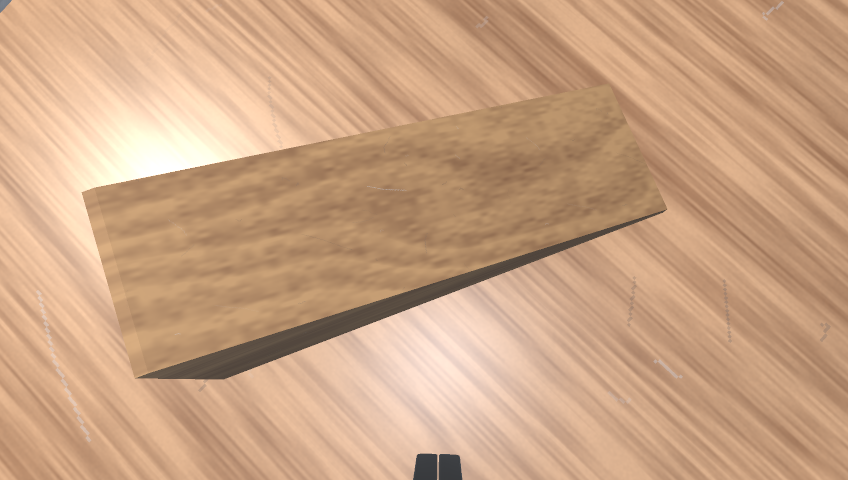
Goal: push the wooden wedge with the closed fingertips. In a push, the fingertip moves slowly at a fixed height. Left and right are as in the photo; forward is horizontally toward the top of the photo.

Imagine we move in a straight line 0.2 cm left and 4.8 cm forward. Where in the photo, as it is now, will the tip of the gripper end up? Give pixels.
(427, 200)

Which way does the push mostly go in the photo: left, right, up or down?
up

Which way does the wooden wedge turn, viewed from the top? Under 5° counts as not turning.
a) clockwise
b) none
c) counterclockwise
c

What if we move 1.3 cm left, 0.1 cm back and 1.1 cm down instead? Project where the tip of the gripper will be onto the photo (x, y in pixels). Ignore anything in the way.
(370, 467)
